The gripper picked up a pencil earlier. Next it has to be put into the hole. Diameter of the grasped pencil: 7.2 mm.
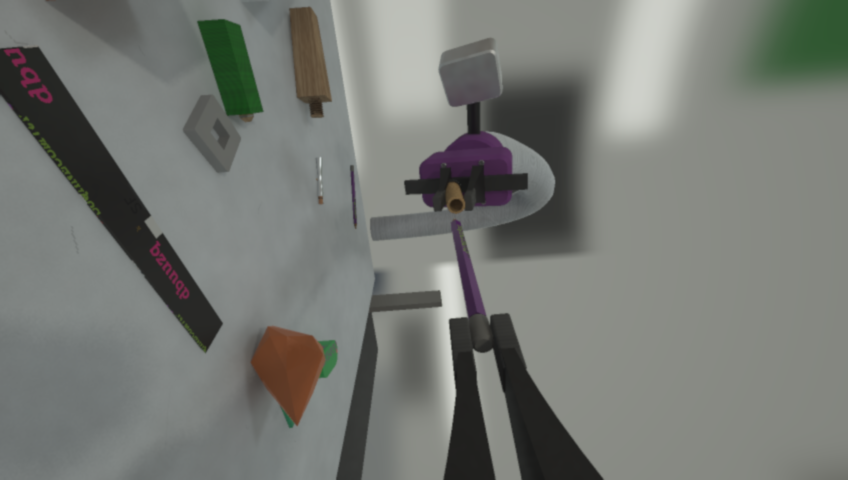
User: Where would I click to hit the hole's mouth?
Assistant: (456, 205)
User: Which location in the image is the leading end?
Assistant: (454, 218)
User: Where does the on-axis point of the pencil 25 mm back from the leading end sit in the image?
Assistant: (457, 231)
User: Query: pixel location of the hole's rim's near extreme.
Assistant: (454, 199)
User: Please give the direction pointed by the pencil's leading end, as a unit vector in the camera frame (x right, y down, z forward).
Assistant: [0.02, -0.37, 0.93]
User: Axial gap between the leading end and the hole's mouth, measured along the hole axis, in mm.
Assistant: 24 mm
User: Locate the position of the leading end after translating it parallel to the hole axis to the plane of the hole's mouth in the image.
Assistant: (451, 207)
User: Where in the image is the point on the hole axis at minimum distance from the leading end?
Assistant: (459, 216)
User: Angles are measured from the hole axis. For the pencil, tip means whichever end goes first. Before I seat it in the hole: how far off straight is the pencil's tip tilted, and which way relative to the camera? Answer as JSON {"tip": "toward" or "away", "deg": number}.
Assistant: {"tip": "away", "deg": 2}
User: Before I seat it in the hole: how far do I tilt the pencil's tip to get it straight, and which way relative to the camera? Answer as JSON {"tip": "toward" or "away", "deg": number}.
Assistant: {"tip": "toward", "deg": 2}
